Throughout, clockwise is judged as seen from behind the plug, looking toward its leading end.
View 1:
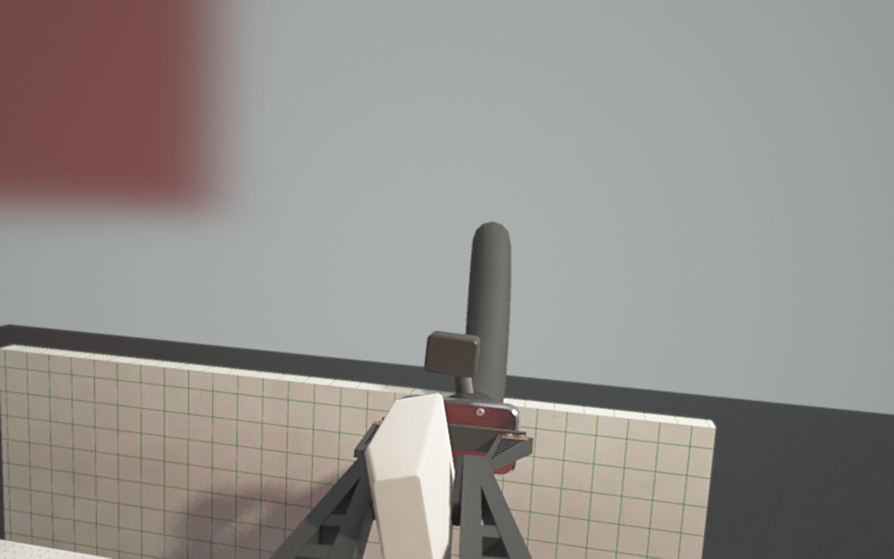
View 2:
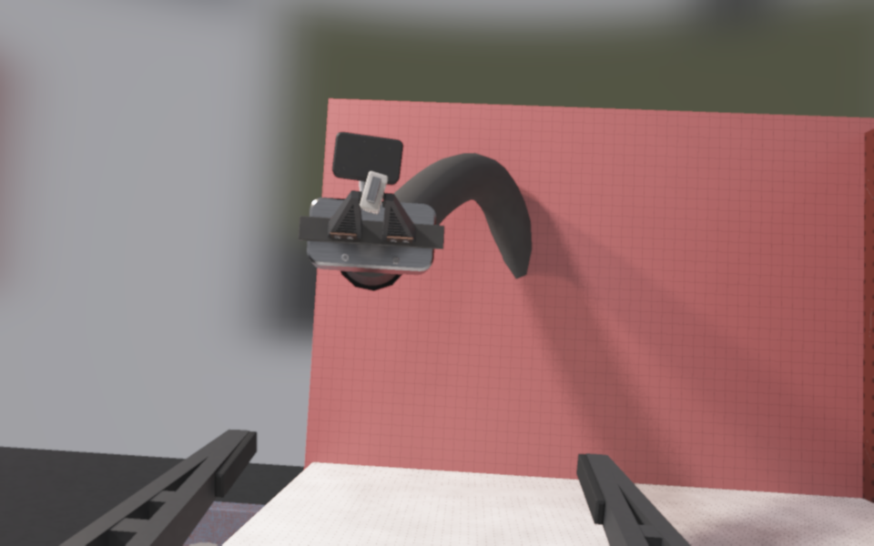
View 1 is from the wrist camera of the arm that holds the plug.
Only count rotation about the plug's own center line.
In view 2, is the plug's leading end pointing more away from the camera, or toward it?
toward
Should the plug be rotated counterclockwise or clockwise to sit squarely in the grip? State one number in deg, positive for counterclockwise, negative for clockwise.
-12
